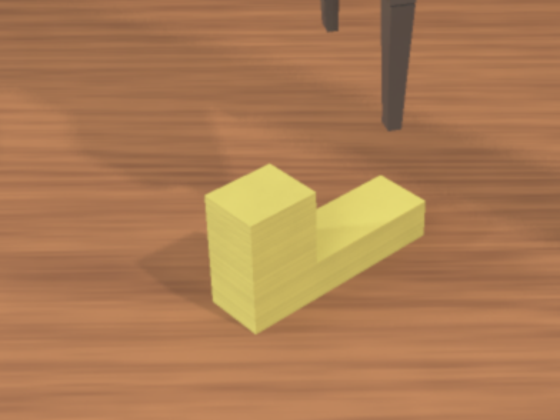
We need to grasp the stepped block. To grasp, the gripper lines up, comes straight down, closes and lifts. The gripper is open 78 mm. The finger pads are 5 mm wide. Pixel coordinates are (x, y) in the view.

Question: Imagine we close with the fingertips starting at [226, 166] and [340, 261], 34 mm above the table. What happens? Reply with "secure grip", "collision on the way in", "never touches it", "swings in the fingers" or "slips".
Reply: secure grip
